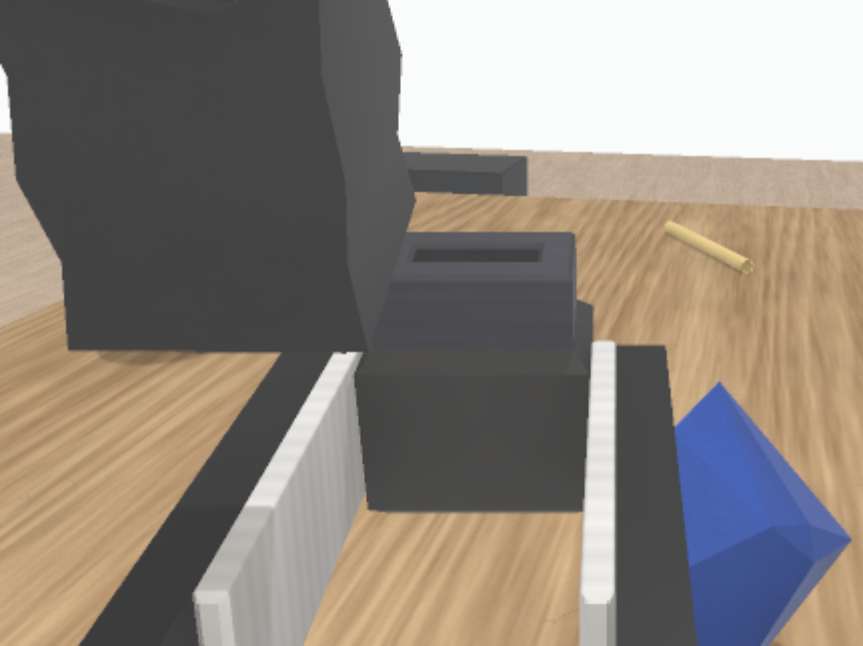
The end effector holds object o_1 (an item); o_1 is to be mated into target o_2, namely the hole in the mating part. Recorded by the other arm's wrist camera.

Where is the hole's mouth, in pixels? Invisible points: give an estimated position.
[476, 252]
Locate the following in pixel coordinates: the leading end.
[275, 344]
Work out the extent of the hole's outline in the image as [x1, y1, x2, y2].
[410, 245, 539, 259]
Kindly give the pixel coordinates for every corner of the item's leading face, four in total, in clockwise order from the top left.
[206, 335], [351, 336], [345, 353], [197, 352]
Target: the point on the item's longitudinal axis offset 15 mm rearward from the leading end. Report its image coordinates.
[235, 127]
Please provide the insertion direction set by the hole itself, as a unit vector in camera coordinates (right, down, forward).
[0.00, 0.93, 0.37]
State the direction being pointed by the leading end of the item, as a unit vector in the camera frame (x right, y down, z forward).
[-0.01, 0.87, 0.48]
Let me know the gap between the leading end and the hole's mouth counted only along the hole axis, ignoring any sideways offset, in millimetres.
6.0 mm
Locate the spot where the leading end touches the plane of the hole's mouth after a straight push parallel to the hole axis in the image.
[286, 425]
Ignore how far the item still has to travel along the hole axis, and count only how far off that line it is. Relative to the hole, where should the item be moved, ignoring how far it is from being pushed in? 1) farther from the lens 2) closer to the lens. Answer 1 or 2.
1
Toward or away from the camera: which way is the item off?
Toward the camera
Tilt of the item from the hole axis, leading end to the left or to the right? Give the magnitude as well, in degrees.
right, 1°
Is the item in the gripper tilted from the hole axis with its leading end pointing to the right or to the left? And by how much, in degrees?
right, 1°
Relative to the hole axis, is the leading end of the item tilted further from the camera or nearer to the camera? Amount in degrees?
further, 7°
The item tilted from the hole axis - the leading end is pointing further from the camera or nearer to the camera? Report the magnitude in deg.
further, 7°
